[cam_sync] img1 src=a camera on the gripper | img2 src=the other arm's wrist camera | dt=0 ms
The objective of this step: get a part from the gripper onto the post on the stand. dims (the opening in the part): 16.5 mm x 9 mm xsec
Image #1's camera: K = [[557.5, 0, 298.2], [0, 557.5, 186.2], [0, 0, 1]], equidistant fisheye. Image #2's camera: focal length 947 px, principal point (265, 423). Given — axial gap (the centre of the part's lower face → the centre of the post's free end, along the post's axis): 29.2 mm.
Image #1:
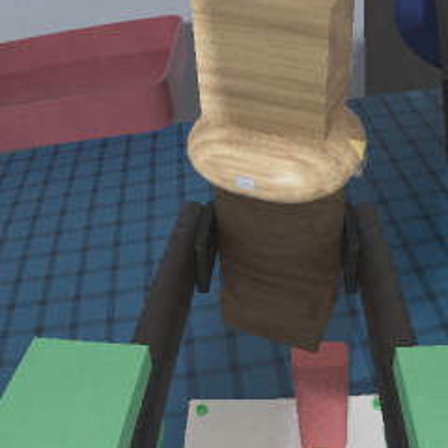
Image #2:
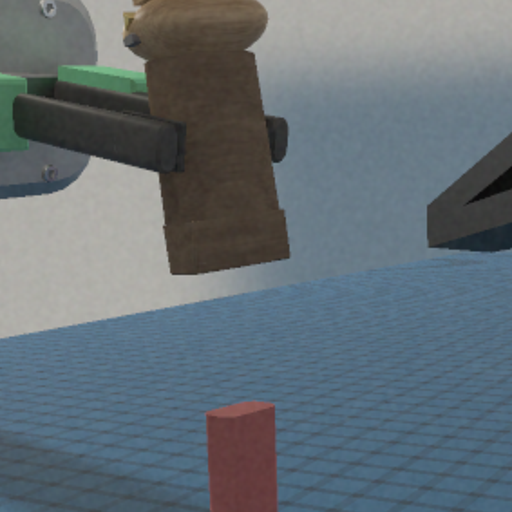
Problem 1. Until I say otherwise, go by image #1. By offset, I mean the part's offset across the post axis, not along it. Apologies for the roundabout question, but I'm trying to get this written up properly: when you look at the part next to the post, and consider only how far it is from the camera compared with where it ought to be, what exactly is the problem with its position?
It's too close to the camera
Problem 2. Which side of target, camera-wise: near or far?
Near.
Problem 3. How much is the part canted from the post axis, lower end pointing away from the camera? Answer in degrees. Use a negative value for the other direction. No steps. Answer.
5
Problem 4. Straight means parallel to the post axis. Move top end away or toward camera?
away
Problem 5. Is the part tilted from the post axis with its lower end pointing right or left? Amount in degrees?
4° left
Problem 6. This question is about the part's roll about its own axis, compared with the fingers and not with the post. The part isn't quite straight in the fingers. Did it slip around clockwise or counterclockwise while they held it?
It slipped around clockwise, 20 degrees.
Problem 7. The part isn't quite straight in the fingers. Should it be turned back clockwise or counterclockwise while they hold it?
It should be turned back counterclockwise, 20 degrees.
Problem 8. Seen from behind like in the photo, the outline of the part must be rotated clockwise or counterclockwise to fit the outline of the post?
counterclockwise
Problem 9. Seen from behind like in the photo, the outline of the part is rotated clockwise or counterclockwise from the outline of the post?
clockwise
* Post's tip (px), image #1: (319, 354)
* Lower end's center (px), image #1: (279, 313)
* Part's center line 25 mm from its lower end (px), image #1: (278, 239)
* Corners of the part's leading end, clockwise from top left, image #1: (247, 276), (337, 302), (316, 354), (220, 325)
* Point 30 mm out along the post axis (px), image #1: (316, 280)
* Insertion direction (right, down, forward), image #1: [0.06, 0.81, 0.59]
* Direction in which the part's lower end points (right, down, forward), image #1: [-0.01, 0.76, 0.65]
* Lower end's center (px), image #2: (230, 266)
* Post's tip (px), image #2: (240, 408)
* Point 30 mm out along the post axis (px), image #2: (235, 266)
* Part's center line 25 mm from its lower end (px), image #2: (213, 149)
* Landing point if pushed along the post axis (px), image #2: (235, 396)
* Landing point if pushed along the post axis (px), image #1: (288, 383)
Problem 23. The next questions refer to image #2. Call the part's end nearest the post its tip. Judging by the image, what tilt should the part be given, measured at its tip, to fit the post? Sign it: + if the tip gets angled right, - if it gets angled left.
-6°
